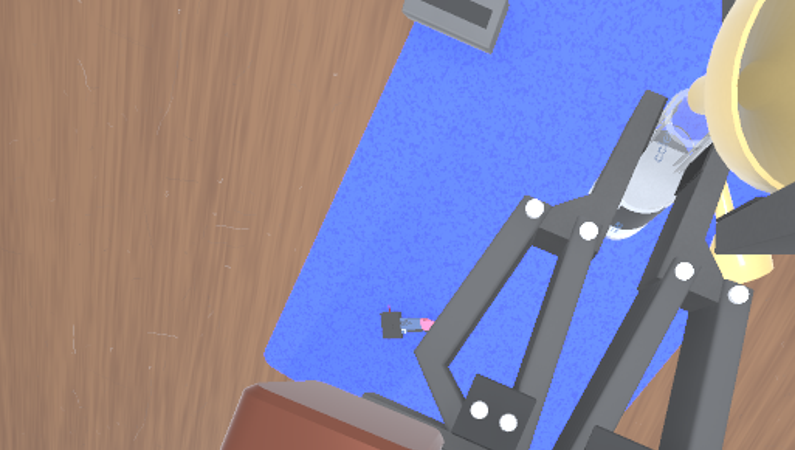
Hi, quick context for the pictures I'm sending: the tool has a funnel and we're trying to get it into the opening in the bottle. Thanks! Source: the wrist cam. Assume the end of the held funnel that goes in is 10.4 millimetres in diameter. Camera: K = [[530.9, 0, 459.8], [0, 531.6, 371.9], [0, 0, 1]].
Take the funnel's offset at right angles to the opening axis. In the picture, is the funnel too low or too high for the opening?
It's too high in the picture.

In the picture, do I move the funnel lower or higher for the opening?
Move it lower in the picture.

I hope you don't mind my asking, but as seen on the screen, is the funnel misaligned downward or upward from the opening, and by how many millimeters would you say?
Upward, 1 mm

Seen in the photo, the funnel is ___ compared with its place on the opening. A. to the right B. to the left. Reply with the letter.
B

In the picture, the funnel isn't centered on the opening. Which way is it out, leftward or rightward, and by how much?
Leftward, 1 mm

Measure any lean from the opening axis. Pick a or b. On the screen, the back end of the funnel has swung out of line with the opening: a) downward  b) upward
a
